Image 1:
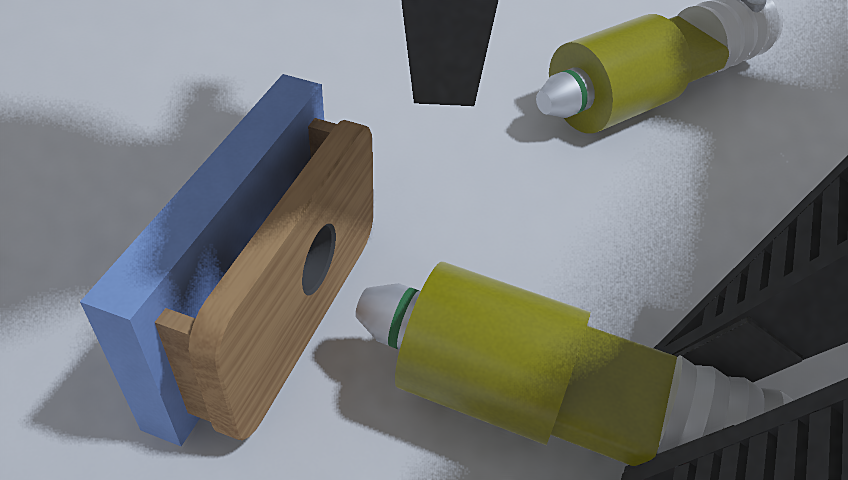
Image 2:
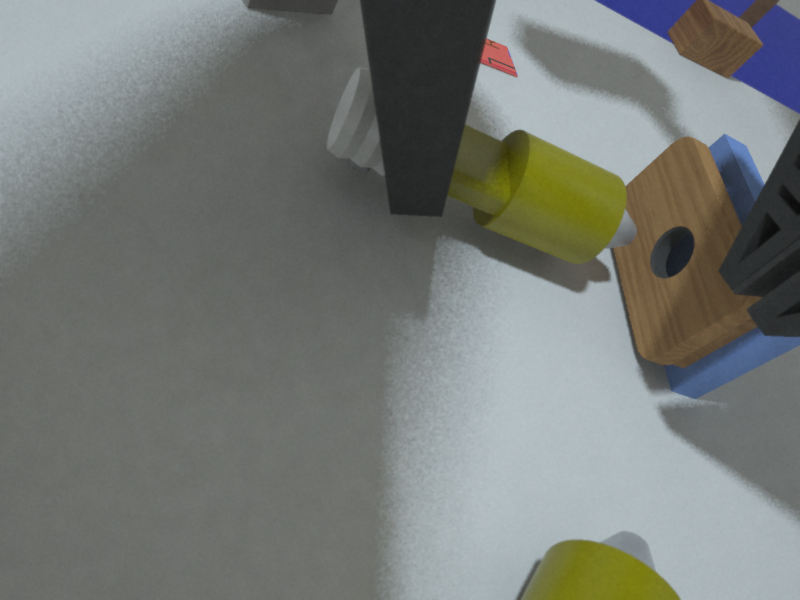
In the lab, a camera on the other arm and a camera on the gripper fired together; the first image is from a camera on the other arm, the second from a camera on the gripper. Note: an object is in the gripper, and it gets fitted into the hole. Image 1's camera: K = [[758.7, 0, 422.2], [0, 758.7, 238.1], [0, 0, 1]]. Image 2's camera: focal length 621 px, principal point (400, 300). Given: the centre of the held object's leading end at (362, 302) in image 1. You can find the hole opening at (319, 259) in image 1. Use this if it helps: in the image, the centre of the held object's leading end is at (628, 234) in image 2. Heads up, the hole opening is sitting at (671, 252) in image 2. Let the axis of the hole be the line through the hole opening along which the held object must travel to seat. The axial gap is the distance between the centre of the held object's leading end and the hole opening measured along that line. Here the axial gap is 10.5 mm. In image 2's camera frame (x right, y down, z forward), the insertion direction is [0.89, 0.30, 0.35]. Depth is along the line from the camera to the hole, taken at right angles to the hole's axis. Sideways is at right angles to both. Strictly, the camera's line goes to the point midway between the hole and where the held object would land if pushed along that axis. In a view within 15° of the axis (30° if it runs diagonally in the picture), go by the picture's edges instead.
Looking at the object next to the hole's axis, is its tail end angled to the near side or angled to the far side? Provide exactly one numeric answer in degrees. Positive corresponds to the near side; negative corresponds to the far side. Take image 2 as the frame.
-2
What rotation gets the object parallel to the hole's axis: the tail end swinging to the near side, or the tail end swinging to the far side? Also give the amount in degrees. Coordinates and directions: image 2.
2° to the near side
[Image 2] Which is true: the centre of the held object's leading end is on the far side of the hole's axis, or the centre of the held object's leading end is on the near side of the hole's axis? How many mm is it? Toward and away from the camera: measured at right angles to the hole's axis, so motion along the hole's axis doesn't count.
5 mm to the far side
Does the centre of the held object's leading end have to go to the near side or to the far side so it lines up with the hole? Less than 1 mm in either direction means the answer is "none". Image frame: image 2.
Near side
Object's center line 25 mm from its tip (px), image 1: (489, 349)
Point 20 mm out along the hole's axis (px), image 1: (418, 291)
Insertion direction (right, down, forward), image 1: [-0.93, -0.29, 0.22]
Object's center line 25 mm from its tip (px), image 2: (549, 200)
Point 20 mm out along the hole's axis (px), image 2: (611, 225)
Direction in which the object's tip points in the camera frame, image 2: [0.90, 0.31, 0.32]
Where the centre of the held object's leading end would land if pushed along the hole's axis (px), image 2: (658, 248)
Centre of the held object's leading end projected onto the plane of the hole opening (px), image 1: (311, 285)
